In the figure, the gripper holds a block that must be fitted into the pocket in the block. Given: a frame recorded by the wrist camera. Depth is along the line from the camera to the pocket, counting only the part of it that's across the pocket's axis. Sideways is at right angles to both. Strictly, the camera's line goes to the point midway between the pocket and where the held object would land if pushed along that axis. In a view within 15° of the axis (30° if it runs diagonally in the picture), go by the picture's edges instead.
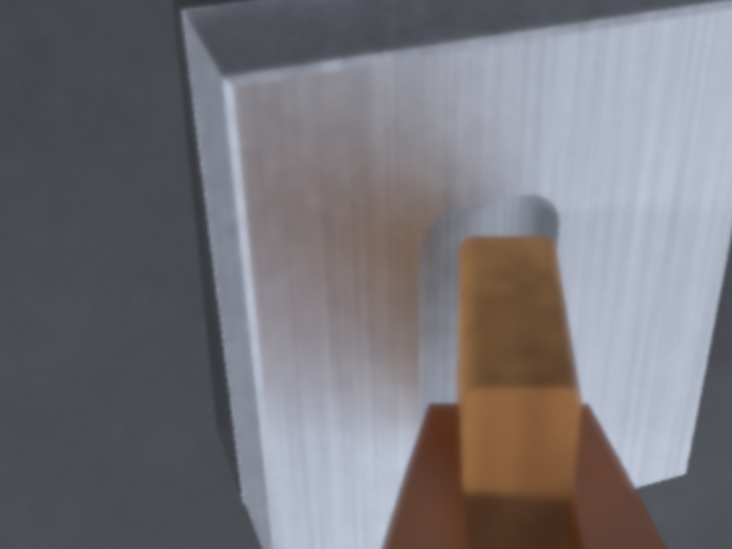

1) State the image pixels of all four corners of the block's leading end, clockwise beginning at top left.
(459, 236), (557, 236), (539, 470), (454, 470)

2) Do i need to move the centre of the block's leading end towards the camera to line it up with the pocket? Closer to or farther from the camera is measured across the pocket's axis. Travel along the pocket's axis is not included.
No

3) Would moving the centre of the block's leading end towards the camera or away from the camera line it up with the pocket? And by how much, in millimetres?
1.0 mm away

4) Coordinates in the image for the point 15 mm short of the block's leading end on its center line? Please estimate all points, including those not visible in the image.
(511, 470)

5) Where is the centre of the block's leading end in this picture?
(502, 361)

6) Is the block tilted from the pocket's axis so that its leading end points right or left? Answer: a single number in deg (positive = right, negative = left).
+17

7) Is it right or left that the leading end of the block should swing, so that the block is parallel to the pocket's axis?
Left

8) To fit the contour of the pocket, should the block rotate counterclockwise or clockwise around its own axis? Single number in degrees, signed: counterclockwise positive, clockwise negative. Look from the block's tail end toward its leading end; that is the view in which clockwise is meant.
0

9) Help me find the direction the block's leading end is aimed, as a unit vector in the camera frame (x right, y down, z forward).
[0.00, -0.60, 0.80]

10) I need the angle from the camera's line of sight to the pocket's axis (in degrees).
44

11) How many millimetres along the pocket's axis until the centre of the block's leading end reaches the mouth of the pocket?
4.0 mm

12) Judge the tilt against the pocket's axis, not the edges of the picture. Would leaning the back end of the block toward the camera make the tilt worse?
Yes

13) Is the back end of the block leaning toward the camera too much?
Yes

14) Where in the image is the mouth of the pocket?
(485, 347)

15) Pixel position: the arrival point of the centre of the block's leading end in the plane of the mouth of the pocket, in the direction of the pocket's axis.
(485, 337)
